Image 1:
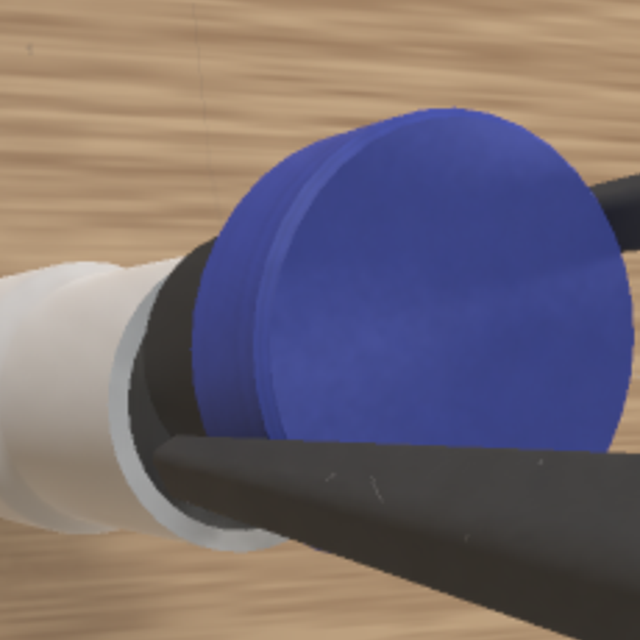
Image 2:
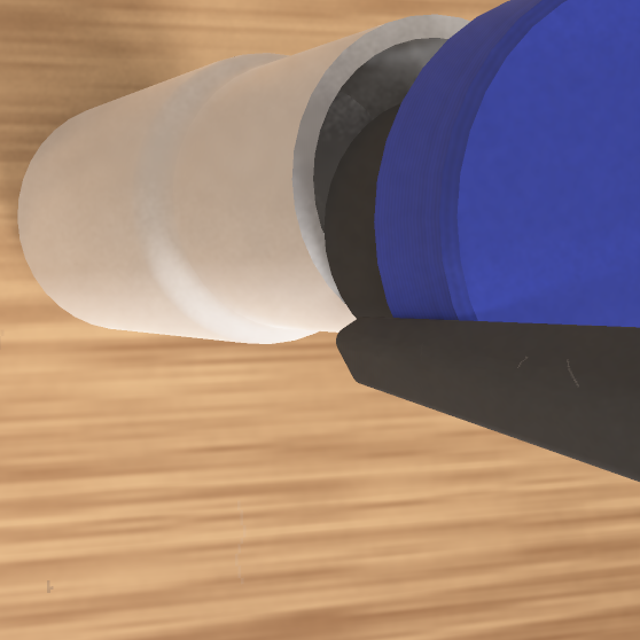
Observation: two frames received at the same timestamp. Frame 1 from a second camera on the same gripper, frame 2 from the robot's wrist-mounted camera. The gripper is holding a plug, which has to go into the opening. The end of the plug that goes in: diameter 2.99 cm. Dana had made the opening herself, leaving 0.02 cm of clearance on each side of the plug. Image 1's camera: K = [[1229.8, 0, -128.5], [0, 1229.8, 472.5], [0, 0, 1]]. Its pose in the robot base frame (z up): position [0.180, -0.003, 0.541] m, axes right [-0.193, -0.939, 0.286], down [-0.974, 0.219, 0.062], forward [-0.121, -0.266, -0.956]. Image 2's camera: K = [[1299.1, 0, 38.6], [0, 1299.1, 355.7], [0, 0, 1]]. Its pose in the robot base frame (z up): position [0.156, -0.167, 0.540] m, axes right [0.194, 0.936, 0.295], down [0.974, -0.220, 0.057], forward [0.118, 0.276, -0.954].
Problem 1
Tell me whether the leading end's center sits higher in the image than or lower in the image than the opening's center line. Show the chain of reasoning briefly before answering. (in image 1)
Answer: Leading end at (253,354), opening at (245,400)
Gap along the axis ≈ 1.1 mm
Pushed straight in, it lands at (247,354)
Its miss has a component of 46.4 px up in the image
Scale that way ≈ 8.7 px/mm
Offset = 46.4 / 8.7 = 5.3 mm
Final answer: Higher
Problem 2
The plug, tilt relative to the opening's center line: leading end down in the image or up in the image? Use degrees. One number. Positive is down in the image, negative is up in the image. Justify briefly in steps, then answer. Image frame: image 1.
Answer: Leading end at (253,354)
30 mm back along its center line: (446,343)
If it were straight, that would be at (445,344)
The difference has a component of 0.8 px up in the image
At about 11.04 px/mm, that's 0.8 / 11.04 = 0.1 mm
Its tail end leans asin(0.1 / 30) = 0° that way
Final answer: 0
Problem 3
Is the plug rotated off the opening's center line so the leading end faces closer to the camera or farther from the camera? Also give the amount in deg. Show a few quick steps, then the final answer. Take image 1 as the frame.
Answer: If it were straight, the plug would be seen about 34° from end-on
It's seen about 34° from end-on
Its tail end leans 34 - 34 = 0°
Final answer: 0°
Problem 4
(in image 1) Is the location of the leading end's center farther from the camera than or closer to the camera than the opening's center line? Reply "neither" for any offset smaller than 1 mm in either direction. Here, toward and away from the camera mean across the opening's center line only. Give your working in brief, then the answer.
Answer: Image 1: leading end at (253,354), opening at (245,400)
Image 2: leading end at (440,227), opening at (437,178)
Let g be the gap along the axis, d the offset away from image 1's camera, and s the offset downward in image 1
s ≈ -5.3 mm
In image 1 it looks 0.7 mm out along the axis: 0.55 g + 0.83 d + 0.03 s = 0.7
In image 2 it looks -0.1 mm out along the axis: 0.56 g - 0.82 d + 0.09 s = -0.1
Solving: g = 1.1 mm, d = 0.3 mm
Final answer: neither
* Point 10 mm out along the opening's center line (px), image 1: (298,401)
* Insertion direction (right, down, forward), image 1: [-0.29, -0.06, 0.96]
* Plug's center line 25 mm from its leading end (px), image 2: (603,217)
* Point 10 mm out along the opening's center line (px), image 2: (495,171)
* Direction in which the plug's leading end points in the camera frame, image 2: [-0.29, -0.06, 0.96]
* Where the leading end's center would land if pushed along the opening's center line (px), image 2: (434,227)
